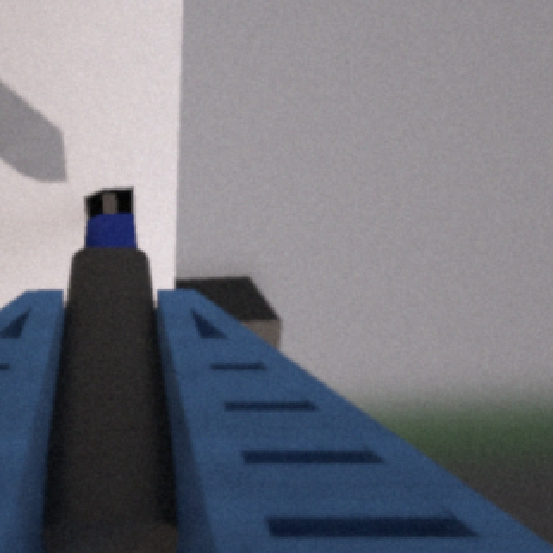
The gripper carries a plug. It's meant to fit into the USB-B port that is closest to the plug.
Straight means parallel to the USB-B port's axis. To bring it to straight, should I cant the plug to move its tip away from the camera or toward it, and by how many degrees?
Tip away from the camera, 3°

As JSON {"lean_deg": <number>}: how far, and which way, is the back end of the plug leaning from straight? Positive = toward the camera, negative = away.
{"lean_deg": -3}
